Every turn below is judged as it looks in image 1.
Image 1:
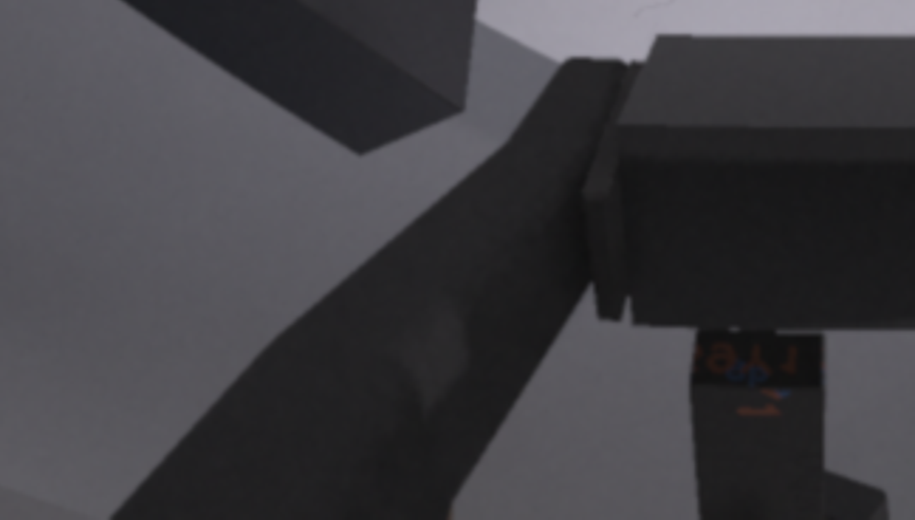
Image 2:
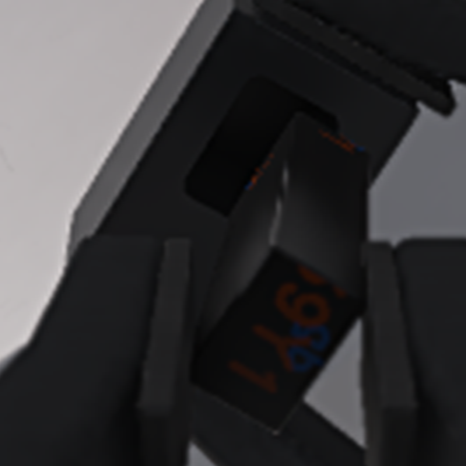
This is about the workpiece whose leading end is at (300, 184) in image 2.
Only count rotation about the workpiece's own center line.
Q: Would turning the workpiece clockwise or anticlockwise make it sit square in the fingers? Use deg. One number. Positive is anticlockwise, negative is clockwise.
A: -32

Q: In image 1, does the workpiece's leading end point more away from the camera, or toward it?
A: Toward
